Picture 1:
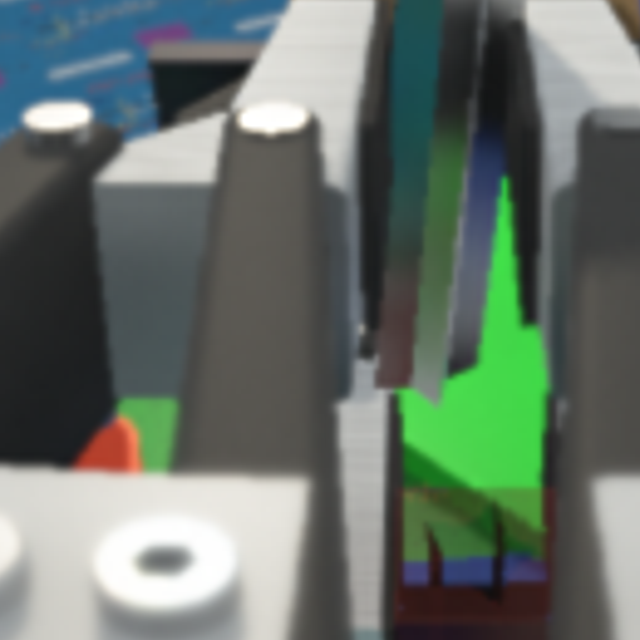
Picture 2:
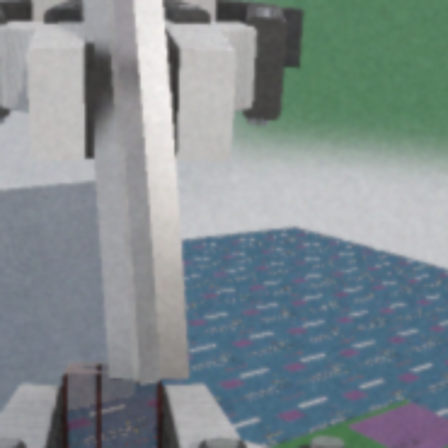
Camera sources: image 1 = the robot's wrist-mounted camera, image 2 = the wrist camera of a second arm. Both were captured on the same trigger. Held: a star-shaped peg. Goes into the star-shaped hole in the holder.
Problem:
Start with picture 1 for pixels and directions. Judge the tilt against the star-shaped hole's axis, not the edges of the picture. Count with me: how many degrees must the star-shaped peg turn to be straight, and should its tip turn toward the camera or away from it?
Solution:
2 degrees, away from the camera.
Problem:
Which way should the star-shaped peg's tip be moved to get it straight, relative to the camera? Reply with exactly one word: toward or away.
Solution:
away
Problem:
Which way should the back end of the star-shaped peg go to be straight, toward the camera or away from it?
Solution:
Toward the camera, by 2°.
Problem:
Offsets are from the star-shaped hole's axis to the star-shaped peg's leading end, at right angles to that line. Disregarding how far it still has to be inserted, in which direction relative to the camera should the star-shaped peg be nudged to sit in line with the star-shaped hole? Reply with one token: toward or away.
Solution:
toward
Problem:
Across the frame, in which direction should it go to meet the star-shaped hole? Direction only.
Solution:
right
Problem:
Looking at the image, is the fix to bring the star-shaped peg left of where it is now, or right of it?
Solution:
The fix is to bring it right.
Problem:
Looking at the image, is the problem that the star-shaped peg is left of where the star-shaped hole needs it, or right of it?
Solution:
It's left of it.
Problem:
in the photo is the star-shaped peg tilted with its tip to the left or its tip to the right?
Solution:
left
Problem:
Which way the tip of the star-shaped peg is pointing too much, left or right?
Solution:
It points too much to the left.
